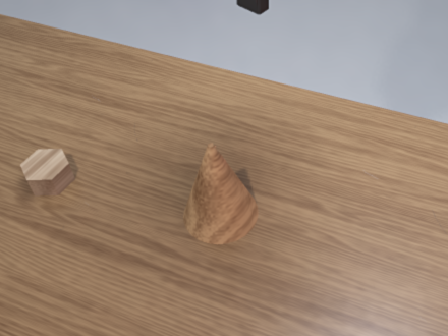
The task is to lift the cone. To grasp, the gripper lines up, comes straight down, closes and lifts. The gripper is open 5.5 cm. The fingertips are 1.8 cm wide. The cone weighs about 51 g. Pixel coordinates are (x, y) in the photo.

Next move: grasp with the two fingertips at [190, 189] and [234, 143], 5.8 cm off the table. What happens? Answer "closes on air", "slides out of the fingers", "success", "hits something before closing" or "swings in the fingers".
success
